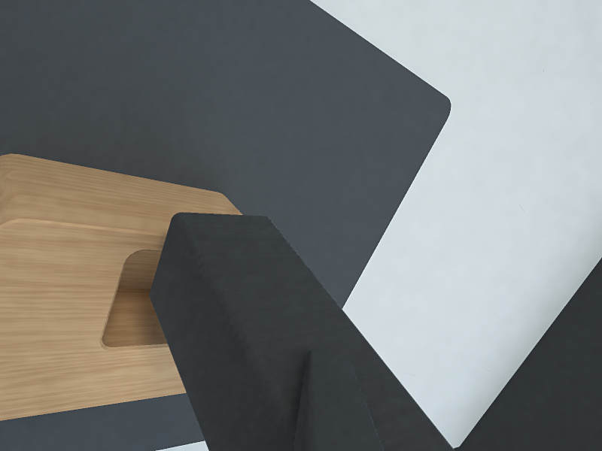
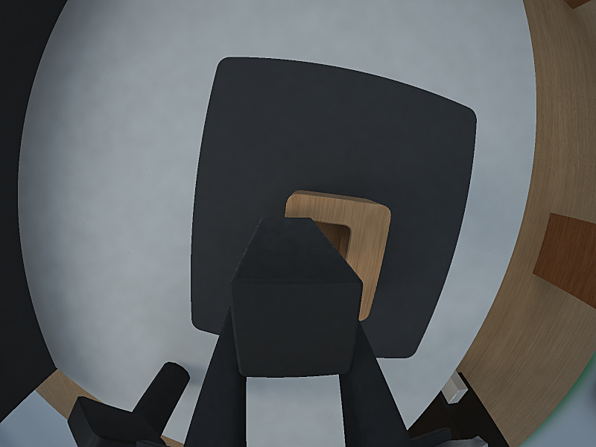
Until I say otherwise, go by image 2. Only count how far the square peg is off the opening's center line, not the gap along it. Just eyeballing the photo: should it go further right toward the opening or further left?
It should go further right.

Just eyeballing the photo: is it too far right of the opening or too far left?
It's too far left.

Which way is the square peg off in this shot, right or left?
It's off to the left.

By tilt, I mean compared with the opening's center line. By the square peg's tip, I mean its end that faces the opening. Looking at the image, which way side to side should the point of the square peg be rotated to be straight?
Right

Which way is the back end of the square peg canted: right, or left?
It's canted right.

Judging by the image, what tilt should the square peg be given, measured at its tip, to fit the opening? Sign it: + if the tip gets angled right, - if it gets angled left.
6°

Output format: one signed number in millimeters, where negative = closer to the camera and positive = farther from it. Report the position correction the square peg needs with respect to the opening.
6

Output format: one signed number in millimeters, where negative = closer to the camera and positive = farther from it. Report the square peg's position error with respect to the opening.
-6

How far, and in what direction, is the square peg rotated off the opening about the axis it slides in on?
6 degrees counterclockwise
